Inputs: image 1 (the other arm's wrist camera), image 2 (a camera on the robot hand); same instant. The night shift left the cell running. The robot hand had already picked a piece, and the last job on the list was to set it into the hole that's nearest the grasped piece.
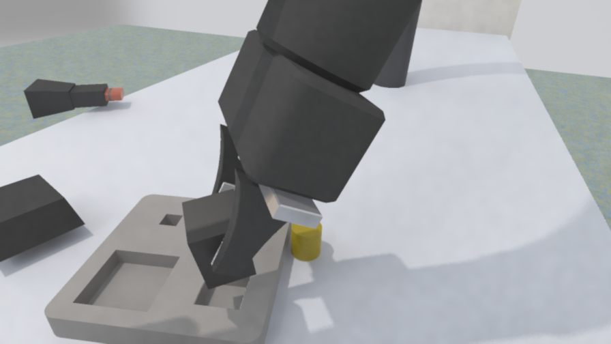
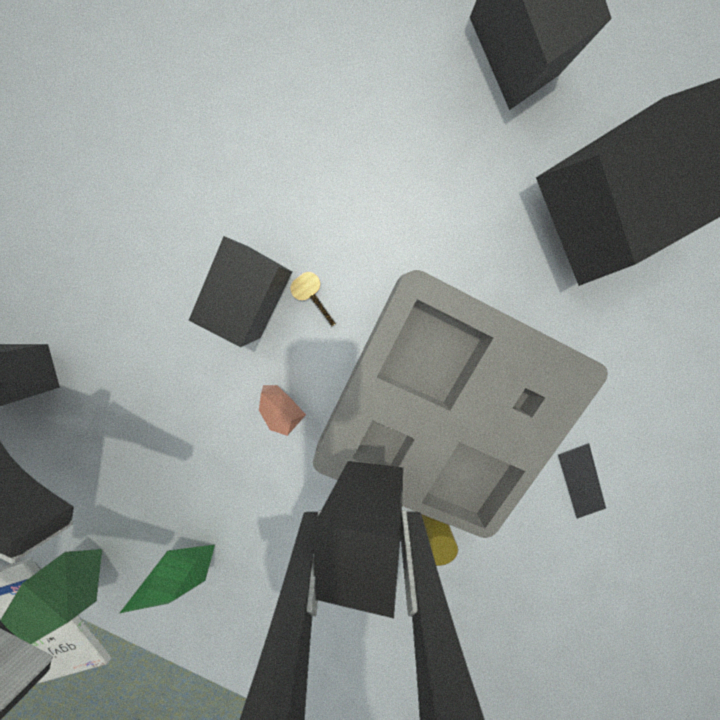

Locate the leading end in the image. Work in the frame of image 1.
(228, 261)
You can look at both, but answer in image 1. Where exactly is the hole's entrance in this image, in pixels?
(223, 288)
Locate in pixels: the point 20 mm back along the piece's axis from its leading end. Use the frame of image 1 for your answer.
(220, 239)
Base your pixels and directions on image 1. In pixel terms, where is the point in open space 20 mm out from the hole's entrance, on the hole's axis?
(220, 262)
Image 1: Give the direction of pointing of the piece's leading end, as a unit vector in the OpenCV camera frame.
[0.04, 0.71, 0.71]
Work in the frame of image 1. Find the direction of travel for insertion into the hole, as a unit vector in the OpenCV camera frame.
[-0.03, 0.86, 0.50]
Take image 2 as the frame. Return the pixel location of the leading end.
(374, 490)
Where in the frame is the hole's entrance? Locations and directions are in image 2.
(383, 449)
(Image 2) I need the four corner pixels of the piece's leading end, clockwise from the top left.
(347, 460), (403, 467), (401, 521), (347, 512)
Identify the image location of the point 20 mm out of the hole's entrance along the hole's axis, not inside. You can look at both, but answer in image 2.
(387, 475)
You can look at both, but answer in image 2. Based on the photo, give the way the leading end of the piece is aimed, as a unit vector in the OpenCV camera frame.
[0.20, -0.07, 0.98]
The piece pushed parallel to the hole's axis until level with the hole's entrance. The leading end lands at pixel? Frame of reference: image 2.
(371, 455)
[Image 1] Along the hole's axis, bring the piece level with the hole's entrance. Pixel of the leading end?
(231, 295)
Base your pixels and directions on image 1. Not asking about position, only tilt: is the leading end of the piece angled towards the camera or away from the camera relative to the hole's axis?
away
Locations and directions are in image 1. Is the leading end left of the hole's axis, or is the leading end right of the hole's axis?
right
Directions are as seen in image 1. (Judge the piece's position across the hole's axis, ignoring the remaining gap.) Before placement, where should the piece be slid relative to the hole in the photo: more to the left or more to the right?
It should be slid more to the left.
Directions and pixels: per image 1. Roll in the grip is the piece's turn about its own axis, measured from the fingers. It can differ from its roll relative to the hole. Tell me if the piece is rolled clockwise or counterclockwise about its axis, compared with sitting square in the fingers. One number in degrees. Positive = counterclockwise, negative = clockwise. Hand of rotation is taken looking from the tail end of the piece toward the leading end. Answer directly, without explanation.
-1.0
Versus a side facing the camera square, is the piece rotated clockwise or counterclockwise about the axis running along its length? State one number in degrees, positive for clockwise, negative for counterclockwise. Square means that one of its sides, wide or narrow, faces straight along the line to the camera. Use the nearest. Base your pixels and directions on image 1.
5.5
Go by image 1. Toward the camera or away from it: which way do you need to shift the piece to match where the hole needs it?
Away
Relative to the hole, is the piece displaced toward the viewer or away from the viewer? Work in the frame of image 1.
Toward the viewer
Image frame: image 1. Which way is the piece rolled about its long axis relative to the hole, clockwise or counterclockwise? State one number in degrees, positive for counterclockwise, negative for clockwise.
25.4
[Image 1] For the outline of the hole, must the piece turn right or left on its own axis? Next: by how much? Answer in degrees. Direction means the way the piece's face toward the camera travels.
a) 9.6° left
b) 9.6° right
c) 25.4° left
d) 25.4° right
c
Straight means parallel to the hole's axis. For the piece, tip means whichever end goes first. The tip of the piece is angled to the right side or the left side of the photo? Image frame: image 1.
It is angled to the right side.
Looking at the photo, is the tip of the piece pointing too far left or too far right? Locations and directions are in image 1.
It's pointing too far right.
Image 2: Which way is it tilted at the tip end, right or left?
right
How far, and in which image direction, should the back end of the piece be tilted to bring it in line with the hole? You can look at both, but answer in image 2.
11.5° to the right
